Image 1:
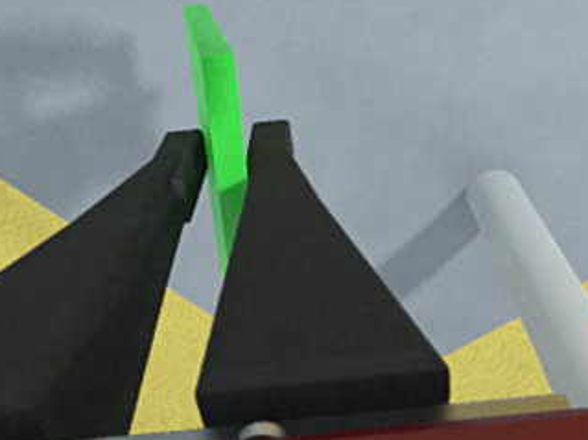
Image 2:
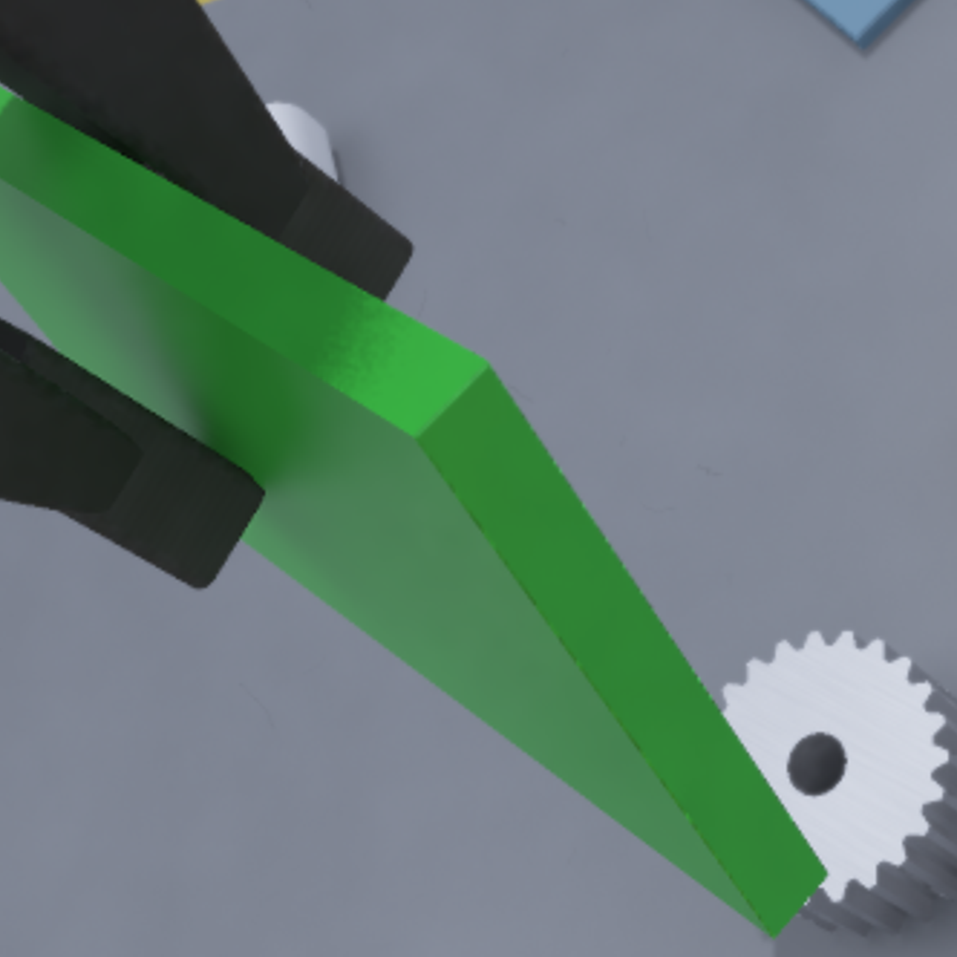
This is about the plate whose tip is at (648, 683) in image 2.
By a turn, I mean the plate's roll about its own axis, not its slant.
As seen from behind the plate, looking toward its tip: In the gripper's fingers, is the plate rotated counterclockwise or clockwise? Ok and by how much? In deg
Counterclockwise, 15 deg

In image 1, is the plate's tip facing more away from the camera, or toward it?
Away
